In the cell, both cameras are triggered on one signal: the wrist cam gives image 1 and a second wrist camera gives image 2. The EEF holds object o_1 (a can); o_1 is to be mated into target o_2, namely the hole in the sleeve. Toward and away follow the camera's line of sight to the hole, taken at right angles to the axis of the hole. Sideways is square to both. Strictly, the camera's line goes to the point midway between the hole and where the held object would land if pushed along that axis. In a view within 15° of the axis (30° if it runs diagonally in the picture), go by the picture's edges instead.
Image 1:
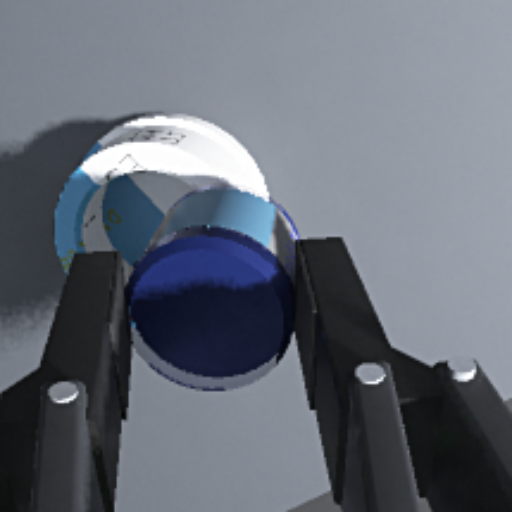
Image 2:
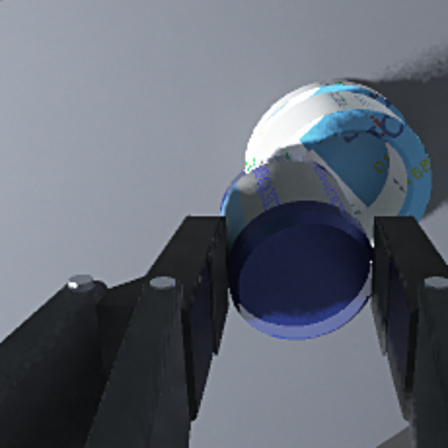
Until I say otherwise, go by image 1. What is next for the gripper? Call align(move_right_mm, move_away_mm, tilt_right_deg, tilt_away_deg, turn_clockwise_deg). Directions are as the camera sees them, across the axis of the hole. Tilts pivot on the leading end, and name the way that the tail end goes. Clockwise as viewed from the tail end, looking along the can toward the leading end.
align(-18.5, 12.0, -2, 1, 0)
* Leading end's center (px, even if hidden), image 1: (229, 249)
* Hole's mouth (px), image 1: (148, 241)
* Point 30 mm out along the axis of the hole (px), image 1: (114, 289)
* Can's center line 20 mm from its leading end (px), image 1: (218, 283)
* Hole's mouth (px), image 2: (350, 193)
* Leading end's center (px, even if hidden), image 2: (281, 210)
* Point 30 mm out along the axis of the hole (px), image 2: (383, 241)
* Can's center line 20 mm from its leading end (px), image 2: (293, 244)
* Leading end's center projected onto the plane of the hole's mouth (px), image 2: (277, 202)
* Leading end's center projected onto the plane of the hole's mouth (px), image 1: (233, 241)
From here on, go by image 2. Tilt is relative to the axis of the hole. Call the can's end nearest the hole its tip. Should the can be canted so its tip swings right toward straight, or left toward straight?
Left
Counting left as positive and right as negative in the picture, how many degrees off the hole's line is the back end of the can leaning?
2°
